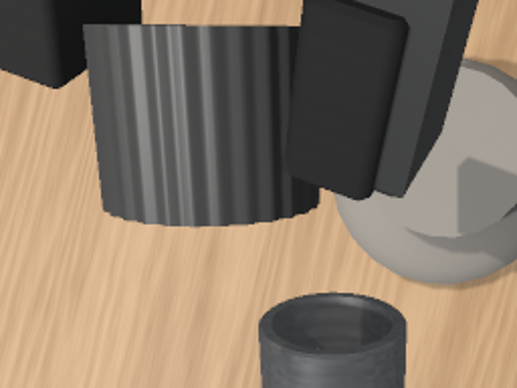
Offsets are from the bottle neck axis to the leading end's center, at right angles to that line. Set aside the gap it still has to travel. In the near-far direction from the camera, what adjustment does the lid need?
Move it nearer the camera.
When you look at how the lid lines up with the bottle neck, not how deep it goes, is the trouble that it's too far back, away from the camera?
Yes
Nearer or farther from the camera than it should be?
farther
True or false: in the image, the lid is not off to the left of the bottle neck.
False
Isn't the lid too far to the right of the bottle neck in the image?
No
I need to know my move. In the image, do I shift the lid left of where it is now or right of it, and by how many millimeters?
Right of it, 11 mm
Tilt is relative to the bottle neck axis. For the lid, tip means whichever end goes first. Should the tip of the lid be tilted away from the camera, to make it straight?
Yes
